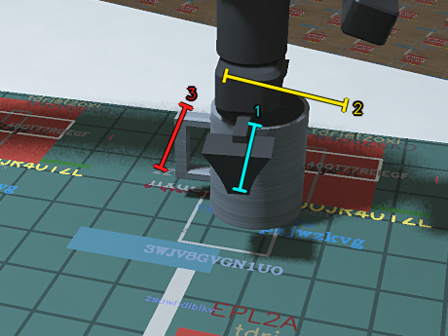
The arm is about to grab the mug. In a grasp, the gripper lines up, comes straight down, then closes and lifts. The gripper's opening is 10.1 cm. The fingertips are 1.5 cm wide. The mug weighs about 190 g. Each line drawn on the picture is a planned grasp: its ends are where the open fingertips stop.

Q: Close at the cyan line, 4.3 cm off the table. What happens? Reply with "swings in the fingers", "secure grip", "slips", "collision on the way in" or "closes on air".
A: secure grip
